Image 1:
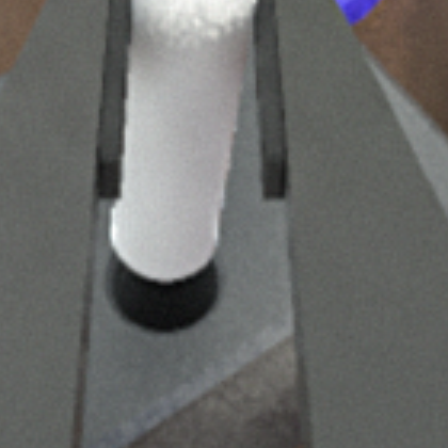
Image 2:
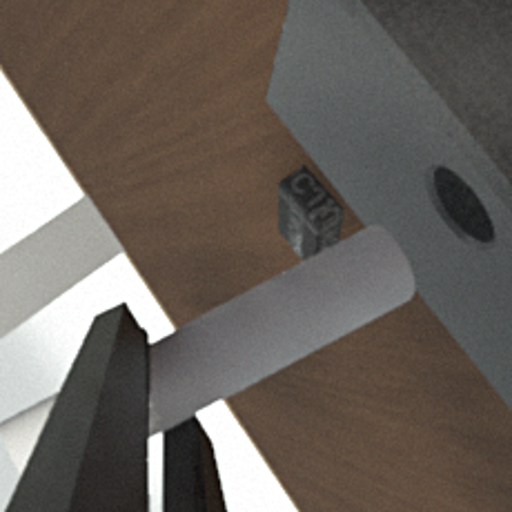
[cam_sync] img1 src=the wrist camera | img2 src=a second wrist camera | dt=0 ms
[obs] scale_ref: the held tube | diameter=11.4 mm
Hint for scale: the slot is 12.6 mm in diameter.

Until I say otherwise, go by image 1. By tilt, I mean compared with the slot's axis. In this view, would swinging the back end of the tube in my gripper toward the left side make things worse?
No

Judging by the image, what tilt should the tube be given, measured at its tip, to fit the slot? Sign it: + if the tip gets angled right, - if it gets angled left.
5°

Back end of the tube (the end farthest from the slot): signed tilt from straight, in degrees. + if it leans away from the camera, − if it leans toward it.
7°

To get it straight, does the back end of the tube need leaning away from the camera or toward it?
Toward the camera

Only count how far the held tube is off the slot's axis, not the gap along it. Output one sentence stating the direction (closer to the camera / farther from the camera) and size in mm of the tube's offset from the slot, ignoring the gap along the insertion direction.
The tube is 1.2 mm closer to the camera.

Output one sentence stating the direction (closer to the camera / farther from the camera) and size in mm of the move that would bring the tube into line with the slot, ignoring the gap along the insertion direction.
Move it 1.2 mm farther from the camera.
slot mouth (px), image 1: (165, 279)
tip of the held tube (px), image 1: (163, 240)
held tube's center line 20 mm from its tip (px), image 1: (177, 126)
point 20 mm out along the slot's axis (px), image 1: (163, 195)
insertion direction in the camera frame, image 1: [0.00, 0.58, 0.81]
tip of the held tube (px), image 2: (395, 260)
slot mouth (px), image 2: (459, 208)
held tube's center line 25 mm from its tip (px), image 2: (233, 346)
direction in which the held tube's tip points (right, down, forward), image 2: [0.88, -0.47, 0.04]
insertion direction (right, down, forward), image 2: [0.81, -0.58, 0.12]
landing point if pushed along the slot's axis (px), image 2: (464, 209)
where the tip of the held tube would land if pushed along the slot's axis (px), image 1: (165, 288)

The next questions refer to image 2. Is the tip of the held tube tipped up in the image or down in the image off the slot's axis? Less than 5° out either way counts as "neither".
down

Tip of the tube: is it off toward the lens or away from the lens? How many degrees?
Toward the lens, 4°

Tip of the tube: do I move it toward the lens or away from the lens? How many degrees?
Away from the lens, 4°

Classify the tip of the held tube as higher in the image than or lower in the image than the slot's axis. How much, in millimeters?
0.6 mm lower
